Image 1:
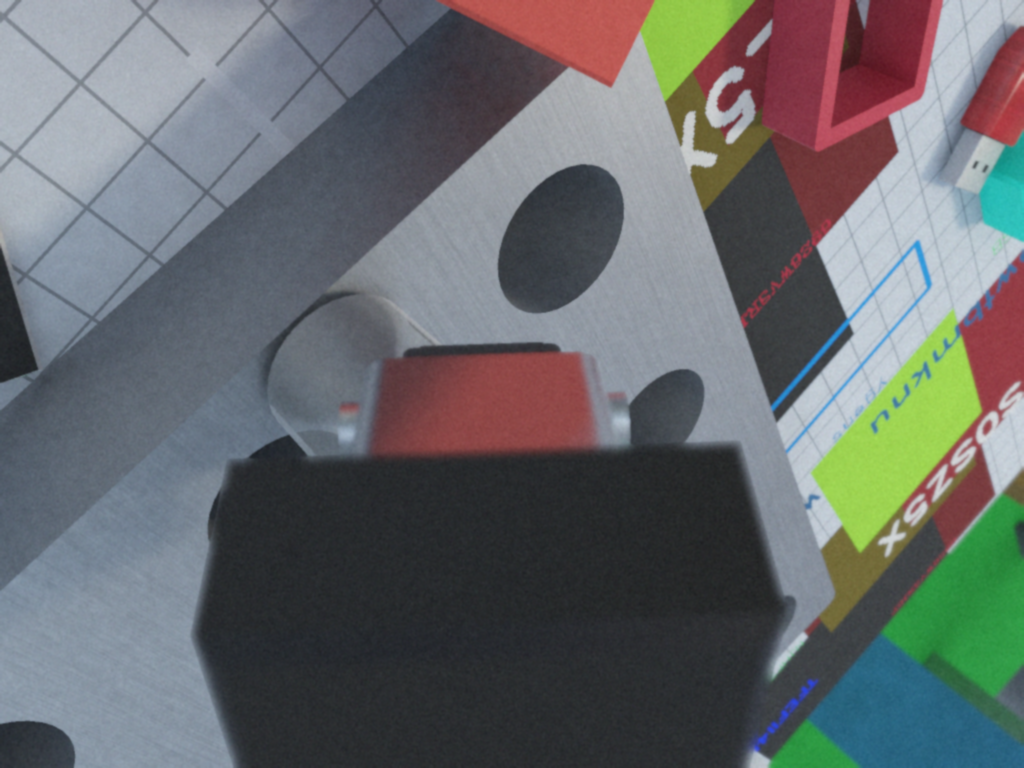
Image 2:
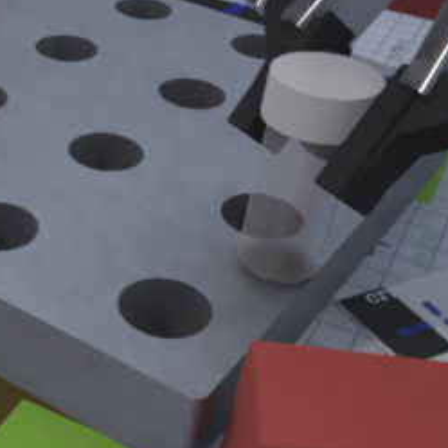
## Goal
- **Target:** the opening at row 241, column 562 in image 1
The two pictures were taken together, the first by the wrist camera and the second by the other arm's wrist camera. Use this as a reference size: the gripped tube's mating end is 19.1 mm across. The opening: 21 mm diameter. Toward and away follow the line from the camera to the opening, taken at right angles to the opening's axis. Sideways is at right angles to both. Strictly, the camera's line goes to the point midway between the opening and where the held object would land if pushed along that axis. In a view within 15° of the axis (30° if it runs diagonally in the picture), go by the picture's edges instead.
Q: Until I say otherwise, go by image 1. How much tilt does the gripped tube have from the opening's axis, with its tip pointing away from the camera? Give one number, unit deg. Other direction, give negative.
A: -0.9
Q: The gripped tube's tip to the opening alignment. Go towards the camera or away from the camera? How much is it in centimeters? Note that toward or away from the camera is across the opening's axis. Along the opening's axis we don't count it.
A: 1.84 cm away
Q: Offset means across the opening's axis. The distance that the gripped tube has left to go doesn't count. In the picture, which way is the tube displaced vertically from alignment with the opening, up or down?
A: Down
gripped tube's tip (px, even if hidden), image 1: (337, 363)
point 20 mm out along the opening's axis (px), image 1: (671, 313)
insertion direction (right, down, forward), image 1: [-0.61, -0.50, 0.62]
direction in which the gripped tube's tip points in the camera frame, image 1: [-0.61, -0.52, 0.60]
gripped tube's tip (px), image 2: (277, 261)
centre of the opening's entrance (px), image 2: (165, 307)
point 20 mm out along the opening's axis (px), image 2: (178, 231)
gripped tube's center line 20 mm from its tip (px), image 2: (297, 187)
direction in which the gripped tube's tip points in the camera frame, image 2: [-0.05, 0.74, 0.67]
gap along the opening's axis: 0.03 cm
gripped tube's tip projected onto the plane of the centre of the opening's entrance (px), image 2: (277, 262)
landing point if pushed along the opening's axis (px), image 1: (336, 361)
